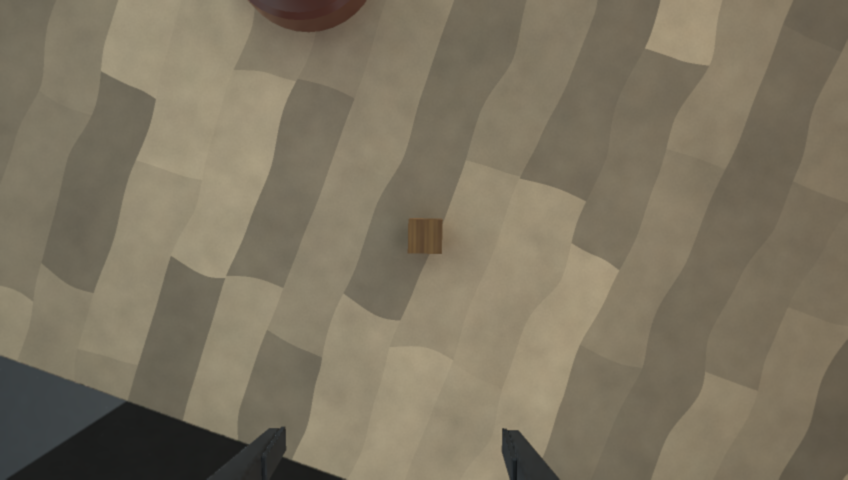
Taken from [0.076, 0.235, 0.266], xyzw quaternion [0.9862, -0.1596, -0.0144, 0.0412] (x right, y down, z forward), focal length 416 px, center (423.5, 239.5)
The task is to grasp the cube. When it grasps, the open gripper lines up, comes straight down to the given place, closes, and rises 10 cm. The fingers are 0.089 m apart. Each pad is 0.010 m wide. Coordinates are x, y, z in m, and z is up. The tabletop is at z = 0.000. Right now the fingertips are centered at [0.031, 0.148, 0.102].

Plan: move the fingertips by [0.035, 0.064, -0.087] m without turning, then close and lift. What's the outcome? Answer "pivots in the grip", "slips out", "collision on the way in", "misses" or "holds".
holds

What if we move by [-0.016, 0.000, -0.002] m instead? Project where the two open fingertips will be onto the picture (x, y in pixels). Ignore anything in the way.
[253, 445] and [465, 447]

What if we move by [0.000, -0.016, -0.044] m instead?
[325, 417] and [496, 418]

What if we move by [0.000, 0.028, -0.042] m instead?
[296, 341] and [470, 342]

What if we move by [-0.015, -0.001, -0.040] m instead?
[285, 404] and [459, 405]

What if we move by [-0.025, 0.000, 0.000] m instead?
[230, 455] and [444, 457]

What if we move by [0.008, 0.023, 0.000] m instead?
[284, 381] and [502, 383]
